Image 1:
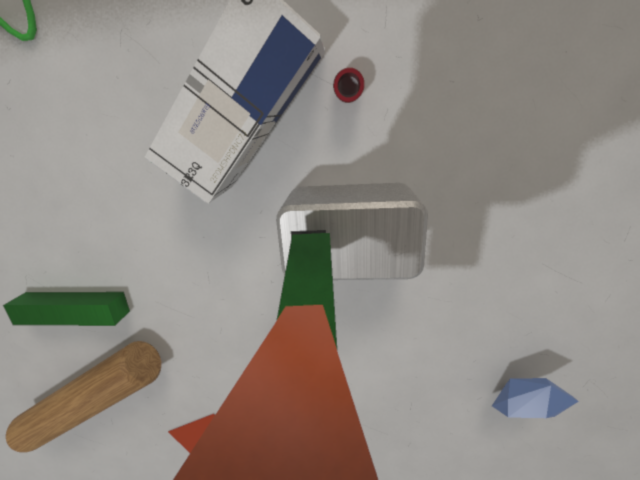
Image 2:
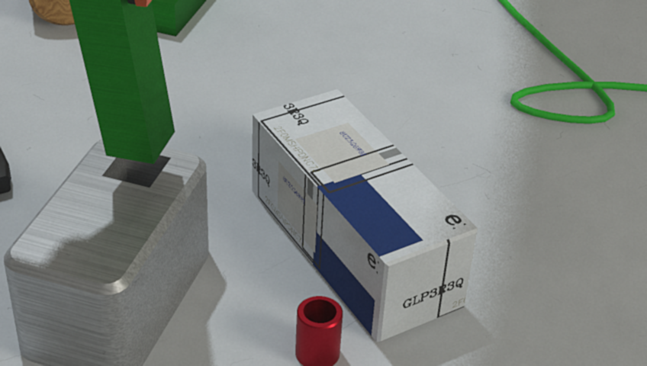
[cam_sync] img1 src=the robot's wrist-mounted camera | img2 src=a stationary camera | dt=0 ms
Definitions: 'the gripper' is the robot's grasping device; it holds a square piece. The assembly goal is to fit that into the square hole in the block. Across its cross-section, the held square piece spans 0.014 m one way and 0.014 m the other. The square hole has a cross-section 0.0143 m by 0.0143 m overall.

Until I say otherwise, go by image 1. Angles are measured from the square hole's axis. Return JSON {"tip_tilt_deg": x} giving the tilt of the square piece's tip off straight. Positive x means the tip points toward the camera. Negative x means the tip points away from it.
{"tip_tilt_deg": 3.5}
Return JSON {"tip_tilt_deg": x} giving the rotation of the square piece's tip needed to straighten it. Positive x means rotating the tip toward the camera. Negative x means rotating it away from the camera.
{"tip_tilt_deg": -3.5}
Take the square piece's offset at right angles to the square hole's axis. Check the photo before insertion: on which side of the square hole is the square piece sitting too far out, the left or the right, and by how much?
The right, 1.5 mm
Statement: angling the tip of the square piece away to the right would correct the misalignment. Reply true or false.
true
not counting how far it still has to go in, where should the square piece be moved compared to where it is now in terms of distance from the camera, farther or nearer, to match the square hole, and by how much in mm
farther, 3.6 mm
